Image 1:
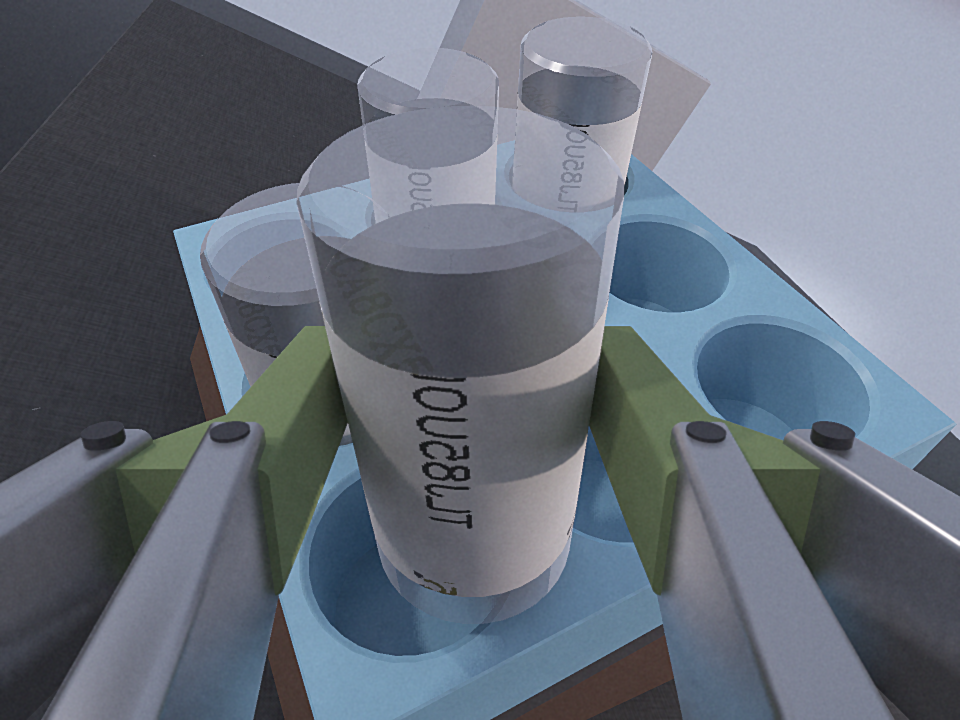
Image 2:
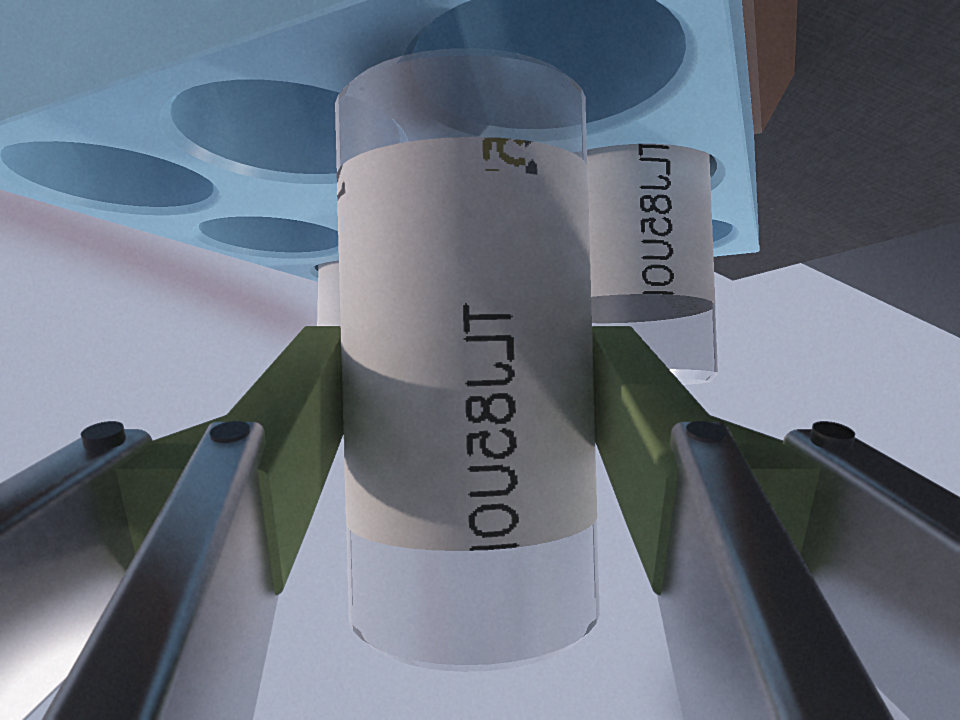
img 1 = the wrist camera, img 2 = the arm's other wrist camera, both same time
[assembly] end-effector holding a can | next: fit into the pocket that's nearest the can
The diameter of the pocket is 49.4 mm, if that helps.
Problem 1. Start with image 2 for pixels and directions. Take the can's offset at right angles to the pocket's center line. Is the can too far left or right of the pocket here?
left

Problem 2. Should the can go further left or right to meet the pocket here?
right

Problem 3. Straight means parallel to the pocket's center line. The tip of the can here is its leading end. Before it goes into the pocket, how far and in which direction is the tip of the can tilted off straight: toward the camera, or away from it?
6° toward the camera

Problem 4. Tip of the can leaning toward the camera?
Yes

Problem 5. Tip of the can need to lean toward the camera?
No

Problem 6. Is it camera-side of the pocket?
No.
